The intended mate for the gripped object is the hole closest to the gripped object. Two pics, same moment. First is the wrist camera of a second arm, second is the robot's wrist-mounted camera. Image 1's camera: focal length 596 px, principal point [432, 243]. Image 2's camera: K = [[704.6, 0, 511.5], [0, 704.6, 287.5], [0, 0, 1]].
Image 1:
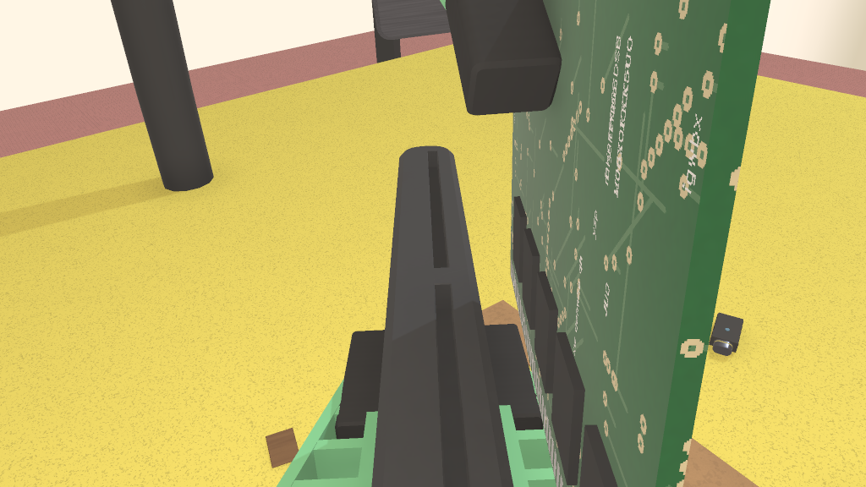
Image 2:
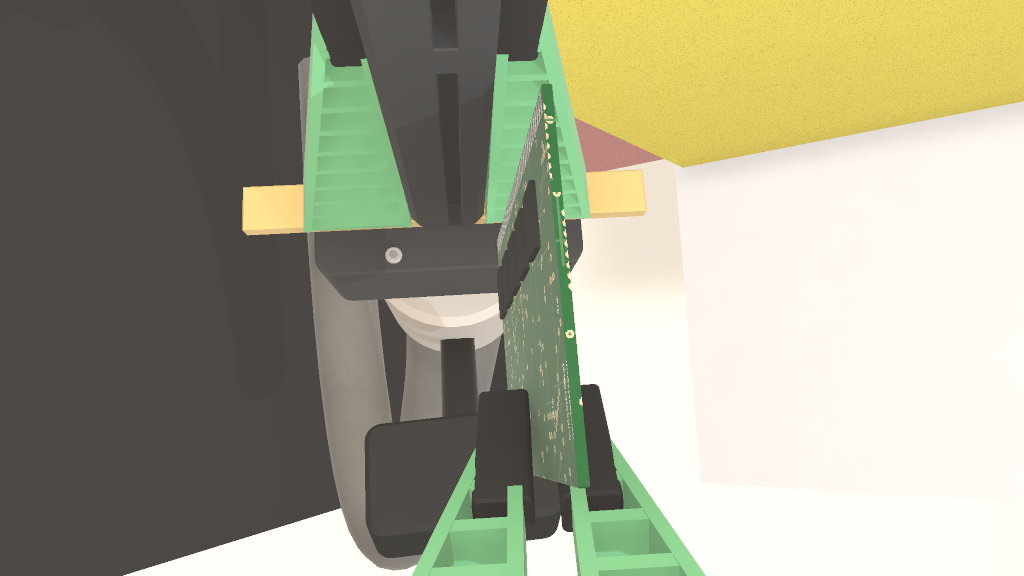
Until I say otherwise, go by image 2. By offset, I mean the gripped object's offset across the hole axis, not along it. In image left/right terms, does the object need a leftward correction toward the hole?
Yes
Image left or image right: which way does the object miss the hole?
Image right
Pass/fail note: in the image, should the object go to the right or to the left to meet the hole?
To the left
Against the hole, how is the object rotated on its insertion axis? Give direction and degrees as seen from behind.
Clockwise 2°
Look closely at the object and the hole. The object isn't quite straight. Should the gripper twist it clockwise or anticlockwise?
anticlockwise
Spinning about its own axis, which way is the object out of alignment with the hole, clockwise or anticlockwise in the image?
It's out clockwise.
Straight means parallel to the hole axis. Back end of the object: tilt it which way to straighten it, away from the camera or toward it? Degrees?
Away from the camera, 2°
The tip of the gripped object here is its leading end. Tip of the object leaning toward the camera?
No
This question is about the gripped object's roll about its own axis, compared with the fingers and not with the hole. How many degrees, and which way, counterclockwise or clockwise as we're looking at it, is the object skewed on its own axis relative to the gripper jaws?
8 degrees clockwise
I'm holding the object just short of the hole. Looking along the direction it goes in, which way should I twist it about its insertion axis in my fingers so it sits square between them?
Counterclockwise
